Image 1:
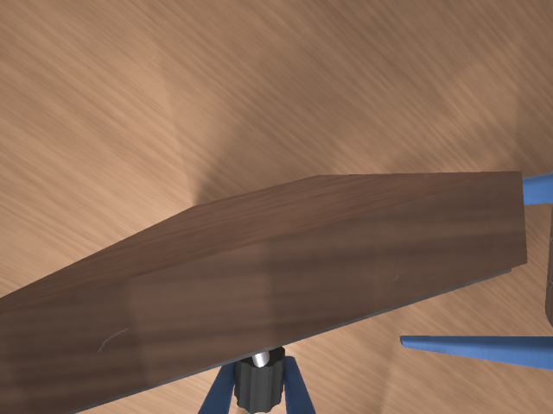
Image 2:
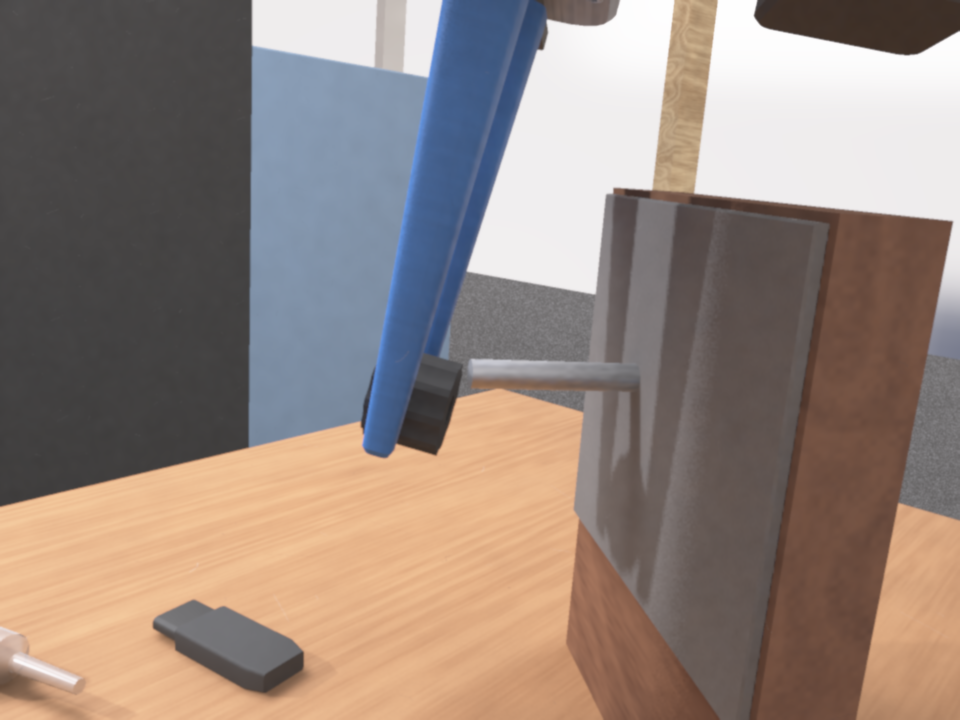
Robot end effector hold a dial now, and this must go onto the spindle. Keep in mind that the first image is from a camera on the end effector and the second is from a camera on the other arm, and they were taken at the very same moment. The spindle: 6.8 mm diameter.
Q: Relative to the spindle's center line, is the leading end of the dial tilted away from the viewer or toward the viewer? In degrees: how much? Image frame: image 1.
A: away, 7 degrees

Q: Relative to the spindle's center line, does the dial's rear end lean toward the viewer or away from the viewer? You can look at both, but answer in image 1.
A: toward
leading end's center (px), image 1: x=261, y=350
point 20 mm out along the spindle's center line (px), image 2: x=383, y=371
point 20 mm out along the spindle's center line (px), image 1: x=273, y=398
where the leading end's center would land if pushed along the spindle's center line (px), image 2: x=466, y=410
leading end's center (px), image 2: x=449, y=409
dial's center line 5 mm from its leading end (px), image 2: x=429, y=403
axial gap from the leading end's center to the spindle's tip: 4 mm
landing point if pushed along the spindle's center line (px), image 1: x=259, y=342
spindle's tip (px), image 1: x=261, y=359
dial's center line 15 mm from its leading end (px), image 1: x=259, y=384
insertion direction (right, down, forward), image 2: [0.98, 0.03, 0.19]
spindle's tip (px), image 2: x=470, y=373

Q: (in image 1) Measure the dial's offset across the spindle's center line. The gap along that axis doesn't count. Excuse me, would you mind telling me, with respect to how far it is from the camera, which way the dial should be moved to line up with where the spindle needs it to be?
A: Nearer the camera
